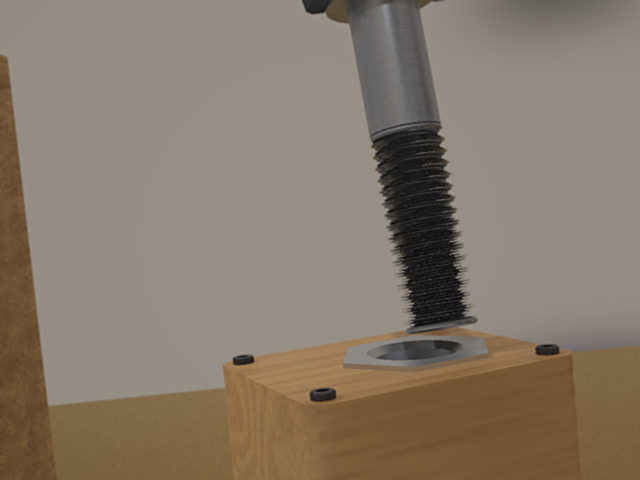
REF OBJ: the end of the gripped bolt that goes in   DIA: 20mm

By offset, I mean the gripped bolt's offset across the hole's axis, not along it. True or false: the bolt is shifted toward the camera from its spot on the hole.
False
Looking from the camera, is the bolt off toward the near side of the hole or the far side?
Far side
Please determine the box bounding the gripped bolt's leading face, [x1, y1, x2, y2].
[408, 322, 476, 334]
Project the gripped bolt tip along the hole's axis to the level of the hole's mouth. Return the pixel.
(443, 344)
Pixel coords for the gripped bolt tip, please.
(441, 328)
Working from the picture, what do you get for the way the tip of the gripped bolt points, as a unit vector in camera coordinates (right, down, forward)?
[0.17, 0.98, -0.09]
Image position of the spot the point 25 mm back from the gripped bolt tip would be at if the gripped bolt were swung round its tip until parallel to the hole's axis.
(433, 233)
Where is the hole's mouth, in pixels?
(414, 349)
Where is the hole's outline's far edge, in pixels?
(414, 341)
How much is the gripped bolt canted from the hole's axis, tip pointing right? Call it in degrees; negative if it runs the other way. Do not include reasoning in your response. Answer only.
5.5
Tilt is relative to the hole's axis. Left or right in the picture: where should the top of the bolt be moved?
Right
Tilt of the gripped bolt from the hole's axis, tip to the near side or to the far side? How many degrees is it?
8.9 degrees to the near side
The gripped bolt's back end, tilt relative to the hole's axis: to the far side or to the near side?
Far side
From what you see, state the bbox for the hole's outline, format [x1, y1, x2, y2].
[374, 341, 455, 358]
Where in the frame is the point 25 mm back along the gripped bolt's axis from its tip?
(424, 235)
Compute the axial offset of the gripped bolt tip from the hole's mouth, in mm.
4.3
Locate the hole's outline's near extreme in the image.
(414, 358)
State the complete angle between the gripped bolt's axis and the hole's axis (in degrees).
10.4
